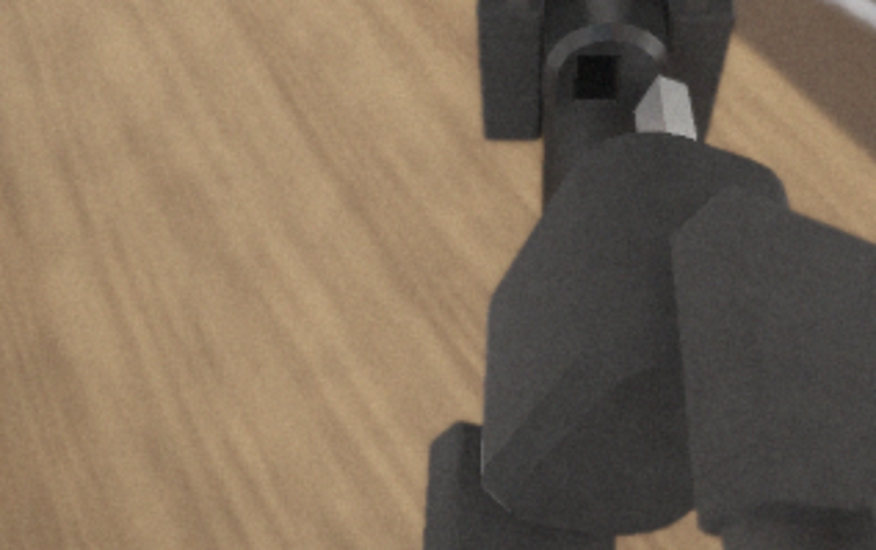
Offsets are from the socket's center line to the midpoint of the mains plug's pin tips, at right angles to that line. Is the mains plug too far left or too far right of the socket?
right
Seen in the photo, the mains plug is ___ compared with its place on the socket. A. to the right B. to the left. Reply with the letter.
A
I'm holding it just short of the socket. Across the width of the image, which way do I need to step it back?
To the left.
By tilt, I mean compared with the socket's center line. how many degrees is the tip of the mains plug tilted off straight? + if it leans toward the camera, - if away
-3°
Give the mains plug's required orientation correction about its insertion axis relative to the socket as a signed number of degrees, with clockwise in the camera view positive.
-22°
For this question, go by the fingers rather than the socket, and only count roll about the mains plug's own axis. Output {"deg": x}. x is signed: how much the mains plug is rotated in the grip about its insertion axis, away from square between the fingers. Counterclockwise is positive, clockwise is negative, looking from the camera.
{"deg": 7}
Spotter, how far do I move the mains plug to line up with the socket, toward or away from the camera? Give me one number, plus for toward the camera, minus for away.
+1 mm
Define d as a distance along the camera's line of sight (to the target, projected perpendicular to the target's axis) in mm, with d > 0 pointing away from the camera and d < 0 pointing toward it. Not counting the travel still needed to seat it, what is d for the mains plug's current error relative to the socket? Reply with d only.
1
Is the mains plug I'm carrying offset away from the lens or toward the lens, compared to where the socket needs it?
It's offset away from the lens.
